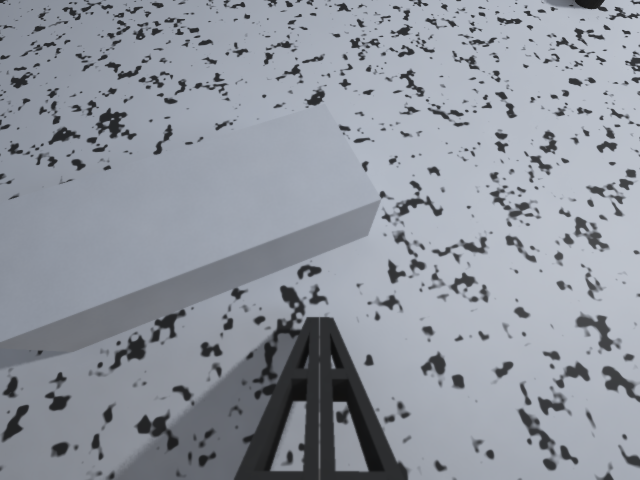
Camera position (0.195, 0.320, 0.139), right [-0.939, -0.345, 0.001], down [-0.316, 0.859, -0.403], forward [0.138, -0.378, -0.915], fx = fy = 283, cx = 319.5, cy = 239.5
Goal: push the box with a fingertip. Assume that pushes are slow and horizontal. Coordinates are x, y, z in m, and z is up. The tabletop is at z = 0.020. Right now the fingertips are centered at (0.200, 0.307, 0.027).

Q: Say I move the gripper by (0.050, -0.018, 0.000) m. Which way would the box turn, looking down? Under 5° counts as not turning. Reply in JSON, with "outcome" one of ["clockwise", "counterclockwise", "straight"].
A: {"outcome": "straight"}

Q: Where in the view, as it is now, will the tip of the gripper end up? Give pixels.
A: (225, 242)
